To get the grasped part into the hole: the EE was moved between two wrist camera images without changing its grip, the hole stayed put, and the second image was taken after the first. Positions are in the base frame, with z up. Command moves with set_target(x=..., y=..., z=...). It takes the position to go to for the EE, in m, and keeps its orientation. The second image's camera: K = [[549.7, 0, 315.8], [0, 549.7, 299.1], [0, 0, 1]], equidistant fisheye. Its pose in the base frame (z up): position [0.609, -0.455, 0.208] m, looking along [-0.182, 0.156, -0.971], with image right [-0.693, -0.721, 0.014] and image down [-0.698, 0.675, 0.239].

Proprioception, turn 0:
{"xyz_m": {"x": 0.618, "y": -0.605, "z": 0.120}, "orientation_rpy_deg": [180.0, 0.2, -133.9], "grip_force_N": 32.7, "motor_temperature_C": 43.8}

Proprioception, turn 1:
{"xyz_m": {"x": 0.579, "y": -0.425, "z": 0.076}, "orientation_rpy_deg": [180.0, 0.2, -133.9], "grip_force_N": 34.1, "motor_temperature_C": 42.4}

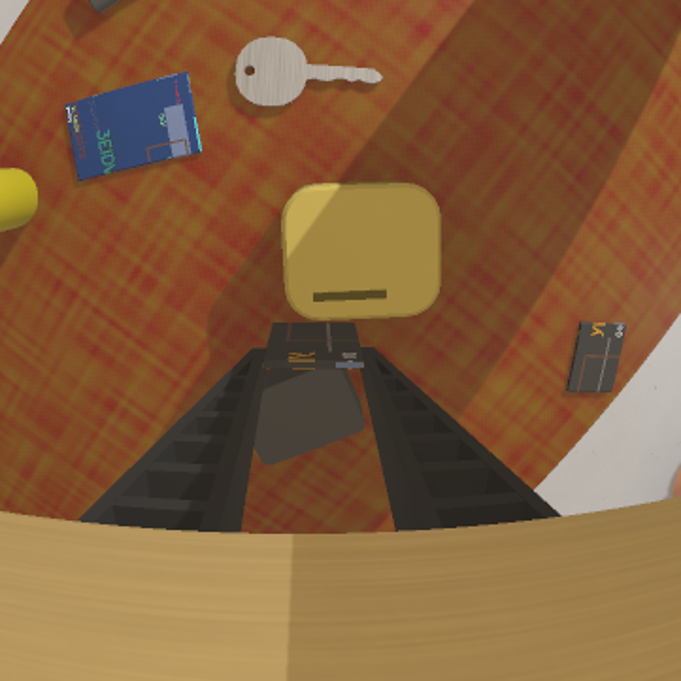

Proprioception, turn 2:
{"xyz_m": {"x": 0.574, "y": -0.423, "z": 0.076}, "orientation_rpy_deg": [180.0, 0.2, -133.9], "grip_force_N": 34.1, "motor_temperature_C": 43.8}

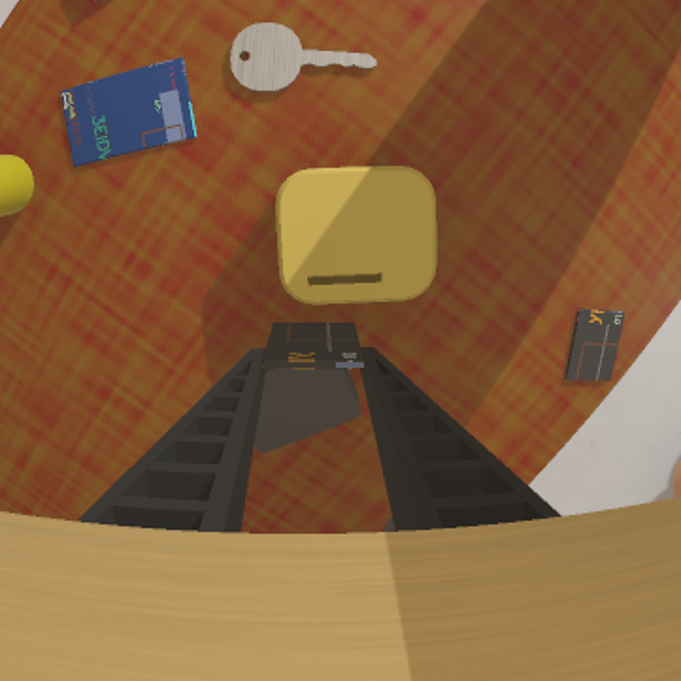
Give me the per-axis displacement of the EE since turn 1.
{"x": -0.005, "y": 0.002, "z": 0.000}
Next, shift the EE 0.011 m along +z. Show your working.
Now at {"x": 0.574, "y": -0.423, "z": 0.076}
Move by {"x": 0.000, "y": 0.000, "z": 0.011}
x: 0.574 + 0.000 = 0.574
y: -0.423 + 0.000 = -0.423
z: 0.076 + 0.011 = 0.087
Answer: set_target(x=0.574, y=-0.423, z=0.087)
